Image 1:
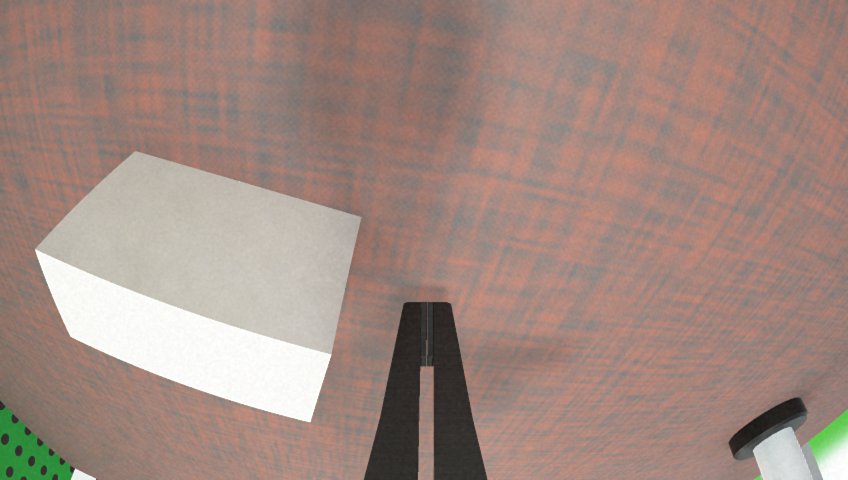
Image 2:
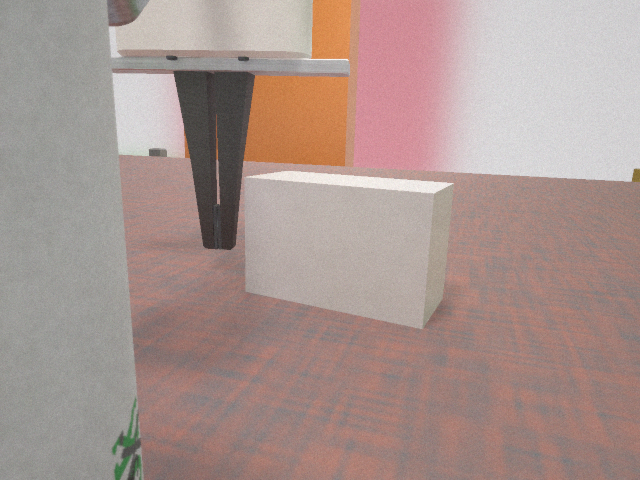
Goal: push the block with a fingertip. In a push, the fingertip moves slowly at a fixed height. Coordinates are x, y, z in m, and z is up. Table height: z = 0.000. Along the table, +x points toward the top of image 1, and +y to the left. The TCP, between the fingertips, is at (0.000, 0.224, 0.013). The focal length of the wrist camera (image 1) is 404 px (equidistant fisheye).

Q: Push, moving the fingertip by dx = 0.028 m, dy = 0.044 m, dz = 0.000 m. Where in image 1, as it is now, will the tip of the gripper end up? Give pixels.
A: (285, 240)

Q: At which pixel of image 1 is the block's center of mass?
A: (205, 278)

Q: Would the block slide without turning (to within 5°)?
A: No
